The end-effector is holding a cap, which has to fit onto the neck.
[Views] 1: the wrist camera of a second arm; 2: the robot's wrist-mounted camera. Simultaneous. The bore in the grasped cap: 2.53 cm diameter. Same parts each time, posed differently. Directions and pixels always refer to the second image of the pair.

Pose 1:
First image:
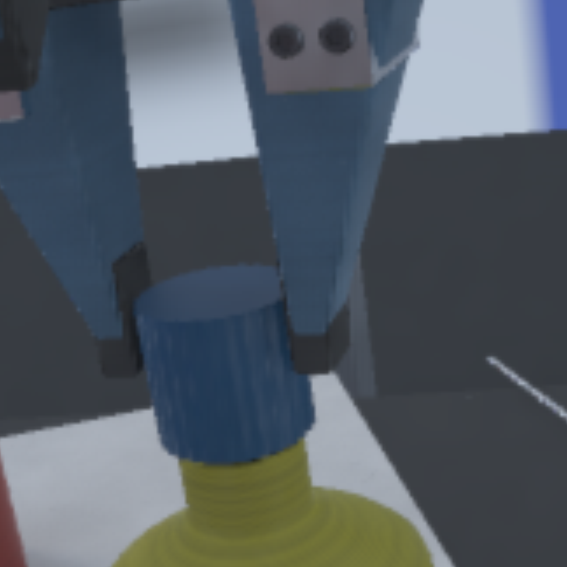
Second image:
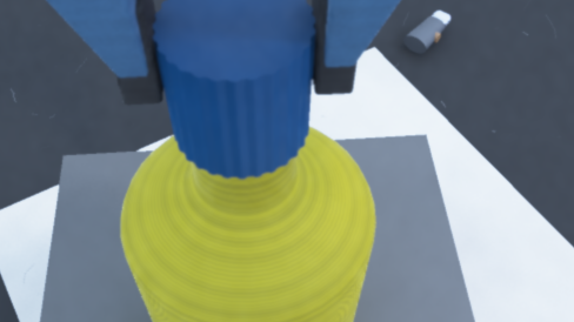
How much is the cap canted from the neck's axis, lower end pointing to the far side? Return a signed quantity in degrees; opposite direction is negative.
0

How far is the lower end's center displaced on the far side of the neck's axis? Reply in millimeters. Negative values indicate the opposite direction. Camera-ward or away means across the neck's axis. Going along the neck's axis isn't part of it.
0.0
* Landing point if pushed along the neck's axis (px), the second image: (241, 131)
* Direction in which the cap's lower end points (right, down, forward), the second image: [0.03, 0.52, 0.85]

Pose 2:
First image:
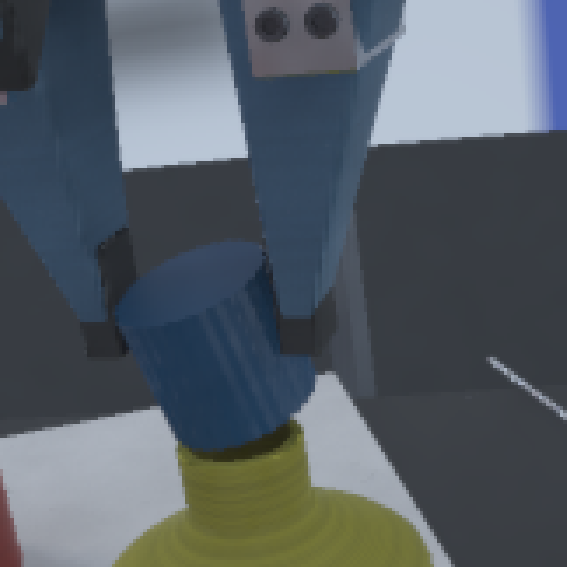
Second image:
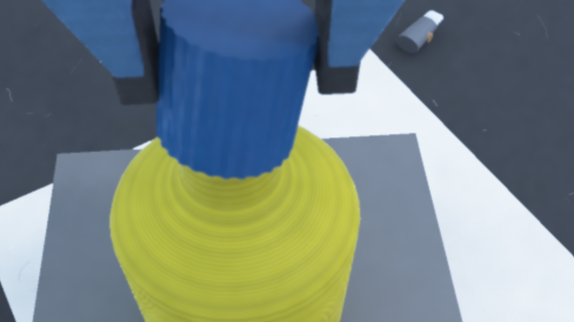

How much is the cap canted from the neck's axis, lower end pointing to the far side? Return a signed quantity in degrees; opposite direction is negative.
-10

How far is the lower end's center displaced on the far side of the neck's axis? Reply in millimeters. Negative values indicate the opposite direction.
-5.5
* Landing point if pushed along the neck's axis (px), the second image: (227, 146)
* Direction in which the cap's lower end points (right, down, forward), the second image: [-0.15, 0.67, 0.73]

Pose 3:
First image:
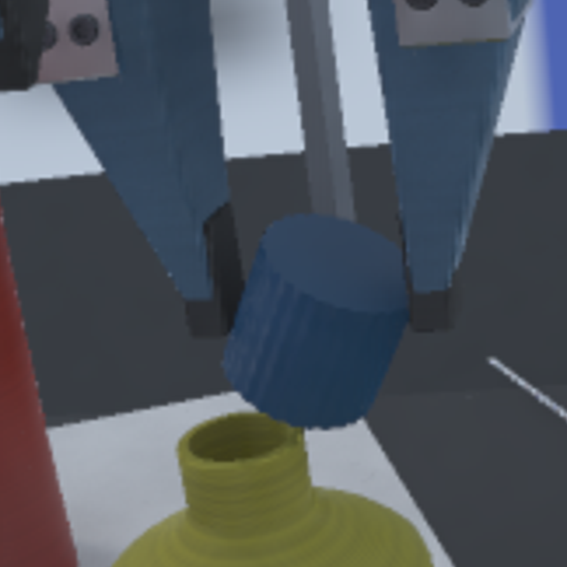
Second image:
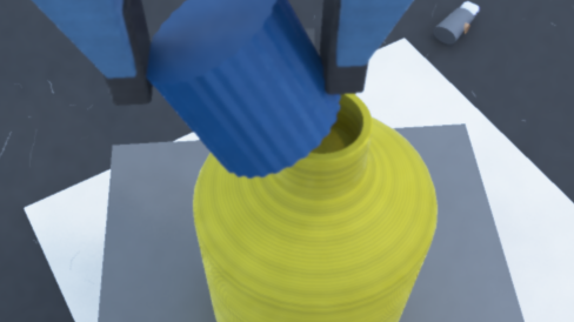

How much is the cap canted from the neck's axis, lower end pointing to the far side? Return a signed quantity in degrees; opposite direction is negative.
-6

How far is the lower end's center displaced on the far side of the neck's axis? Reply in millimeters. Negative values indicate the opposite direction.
-9.3
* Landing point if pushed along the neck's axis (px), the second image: (276, 149)
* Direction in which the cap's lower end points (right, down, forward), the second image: [0.49, 0.54, 0.68]

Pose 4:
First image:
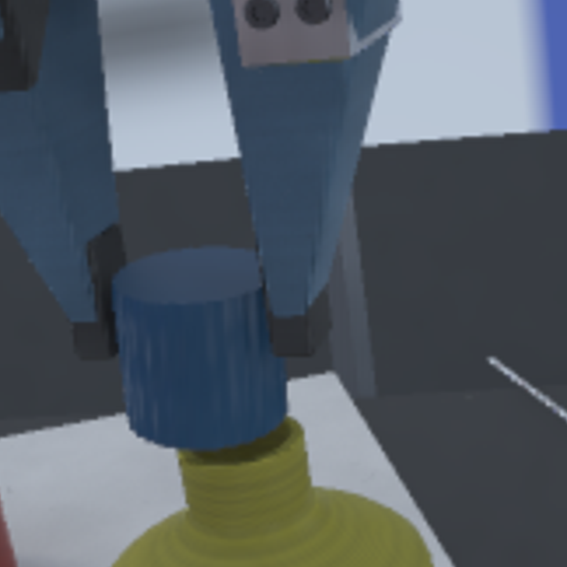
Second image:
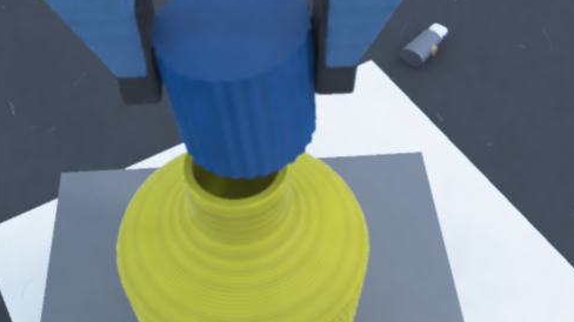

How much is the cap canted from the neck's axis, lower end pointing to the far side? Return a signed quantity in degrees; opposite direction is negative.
0

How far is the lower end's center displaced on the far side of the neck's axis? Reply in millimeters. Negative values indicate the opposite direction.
4.7
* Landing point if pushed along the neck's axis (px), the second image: (249, 146)
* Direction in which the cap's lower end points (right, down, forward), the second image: [0.11, 0.52, 0.85]

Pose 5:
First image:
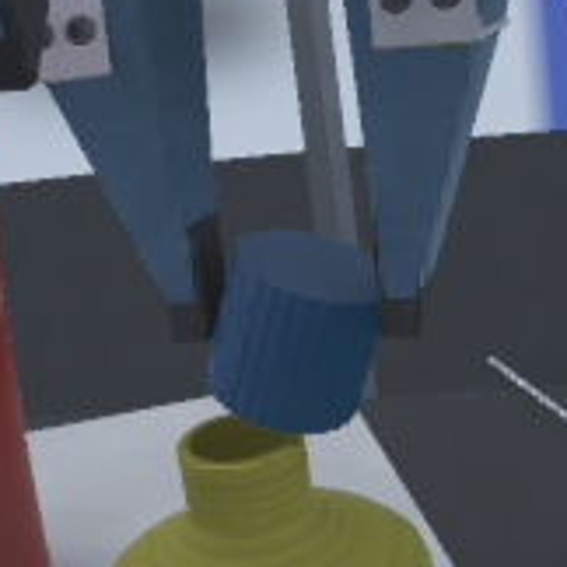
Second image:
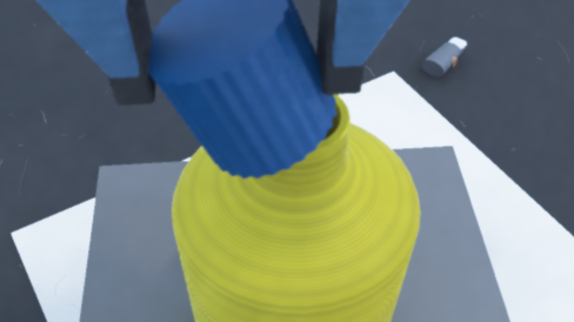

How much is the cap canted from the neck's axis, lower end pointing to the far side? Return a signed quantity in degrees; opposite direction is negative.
1

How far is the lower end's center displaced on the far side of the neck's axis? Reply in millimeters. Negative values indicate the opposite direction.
-8.9
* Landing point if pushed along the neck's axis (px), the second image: (270, 142)
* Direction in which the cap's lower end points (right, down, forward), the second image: [0.40, 0.53, 0.75]
